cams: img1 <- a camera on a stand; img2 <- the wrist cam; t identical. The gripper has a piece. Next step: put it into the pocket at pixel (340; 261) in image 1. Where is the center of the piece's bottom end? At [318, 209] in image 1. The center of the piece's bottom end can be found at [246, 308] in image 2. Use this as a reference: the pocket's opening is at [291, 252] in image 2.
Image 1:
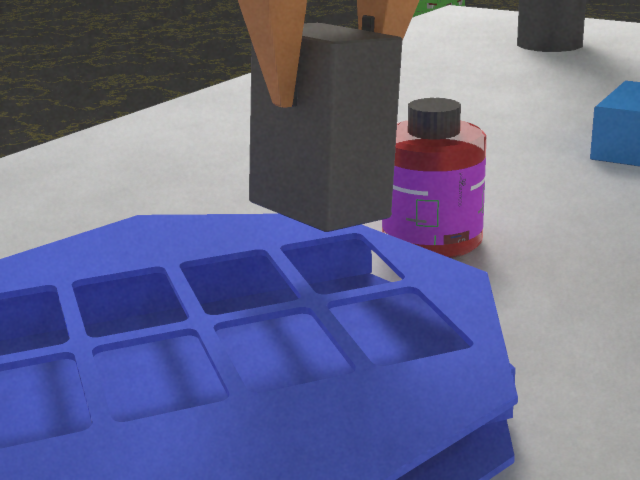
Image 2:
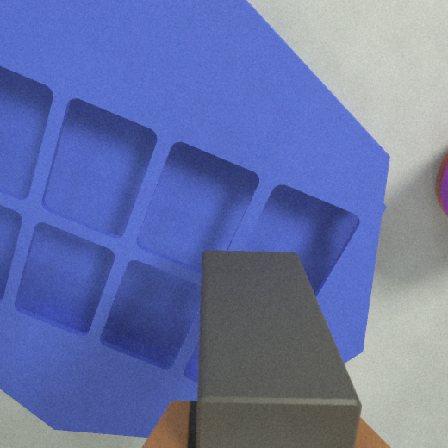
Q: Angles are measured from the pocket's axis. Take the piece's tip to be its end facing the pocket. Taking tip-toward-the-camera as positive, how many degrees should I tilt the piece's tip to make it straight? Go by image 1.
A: -5 degrees
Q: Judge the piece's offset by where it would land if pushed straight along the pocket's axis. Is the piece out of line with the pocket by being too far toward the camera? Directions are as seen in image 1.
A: Yes
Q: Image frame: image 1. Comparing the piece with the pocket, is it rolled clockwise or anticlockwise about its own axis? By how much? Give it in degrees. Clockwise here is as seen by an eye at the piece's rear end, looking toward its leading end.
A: 20 degrees anticlockwise
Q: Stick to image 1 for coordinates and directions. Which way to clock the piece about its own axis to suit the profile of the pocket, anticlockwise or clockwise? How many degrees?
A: 20 degrees clockwise
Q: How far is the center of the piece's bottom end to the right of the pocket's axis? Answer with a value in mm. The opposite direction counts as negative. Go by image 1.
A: -7.3
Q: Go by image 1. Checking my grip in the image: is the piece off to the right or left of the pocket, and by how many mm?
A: Left, 7.3 mm
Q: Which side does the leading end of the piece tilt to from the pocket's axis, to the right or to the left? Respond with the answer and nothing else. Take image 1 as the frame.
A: left
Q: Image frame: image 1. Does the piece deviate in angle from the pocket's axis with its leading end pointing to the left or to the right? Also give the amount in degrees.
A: 4 degrees left
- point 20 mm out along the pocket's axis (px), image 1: [339, 212]
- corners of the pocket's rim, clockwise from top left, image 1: [277, 245], [359, 231], [408, 279], [318, 296]
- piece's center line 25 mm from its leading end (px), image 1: [321, 140]
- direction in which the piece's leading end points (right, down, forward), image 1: [-0.04, 0.95, 0.32]
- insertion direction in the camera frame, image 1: [0.03, 0.92, 0.40]
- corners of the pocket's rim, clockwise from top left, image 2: [276, 181], [363, 217], [305, 315], [226, 283]
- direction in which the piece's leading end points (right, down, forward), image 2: [0.00, -0.34, 0.94]
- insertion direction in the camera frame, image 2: [0.11, -0.36, 0.93]
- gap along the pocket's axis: 28.1 mm
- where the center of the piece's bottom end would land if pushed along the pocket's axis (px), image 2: [248, 267]
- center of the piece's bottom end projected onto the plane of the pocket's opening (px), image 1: [321, 281]
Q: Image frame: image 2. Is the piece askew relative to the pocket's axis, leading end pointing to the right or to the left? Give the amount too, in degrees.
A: 6 degrees left
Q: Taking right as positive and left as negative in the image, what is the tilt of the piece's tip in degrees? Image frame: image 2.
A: -6°
